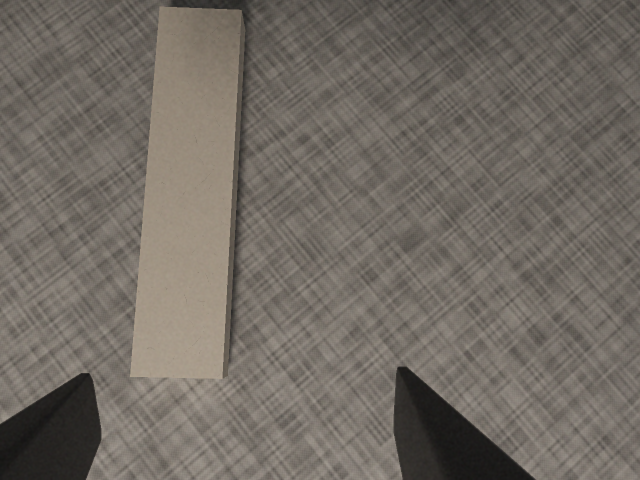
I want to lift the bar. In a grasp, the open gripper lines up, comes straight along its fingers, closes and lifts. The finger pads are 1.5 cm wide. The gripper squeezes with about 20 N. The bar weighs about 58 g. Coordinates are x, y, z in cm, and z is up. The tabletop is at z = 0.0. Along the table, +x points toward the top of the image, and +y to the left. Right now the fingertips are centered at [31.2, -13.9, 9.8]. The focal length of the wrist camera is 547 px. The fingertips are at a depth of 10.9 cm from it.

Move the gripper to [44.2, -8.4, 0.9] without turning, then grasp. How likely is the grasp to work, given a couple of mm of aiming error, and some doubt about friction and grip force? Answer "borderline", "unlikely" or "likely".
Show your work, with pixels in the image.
Open fingertips: [61, 34] and [212, 34]
Their height above the table: 0.9 cm
Way in: a finger hits the bar at [211, 55].
Answer: unlikely
